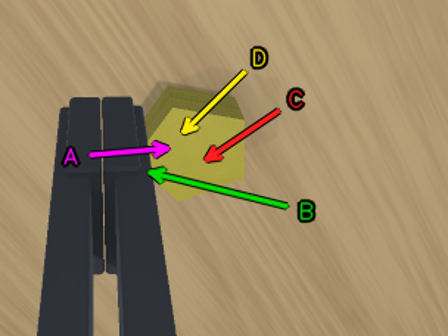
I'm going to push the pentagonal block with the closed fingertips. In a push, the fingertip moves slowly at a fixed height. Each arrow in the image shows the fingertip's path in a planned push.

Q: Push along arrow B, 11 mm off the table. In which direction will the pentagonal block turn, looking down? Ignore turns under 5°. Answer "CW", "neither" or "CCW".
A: CW
